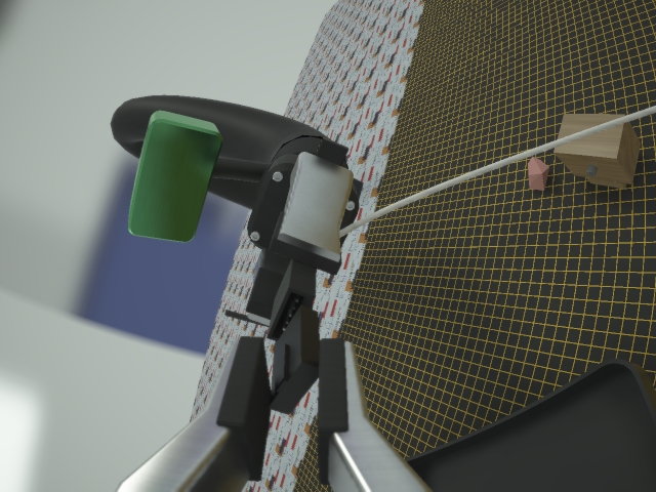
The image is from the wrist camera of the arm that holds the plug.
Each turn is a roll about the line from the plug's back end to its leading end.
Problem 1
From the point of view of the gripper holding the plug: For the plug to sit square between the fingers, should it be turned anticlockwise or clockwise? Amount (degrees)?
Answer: Anticlockwise, 29°
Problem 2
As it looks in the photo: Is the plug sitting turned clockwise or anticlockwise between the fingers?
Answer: Clockwise
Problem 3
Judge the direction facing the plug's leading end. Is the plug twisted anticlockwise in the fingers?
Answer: Yes
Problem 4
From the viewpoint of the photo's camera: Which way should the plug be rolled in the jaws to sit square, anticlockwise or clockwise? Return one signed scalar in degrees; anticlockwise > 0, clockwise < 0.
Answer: 29
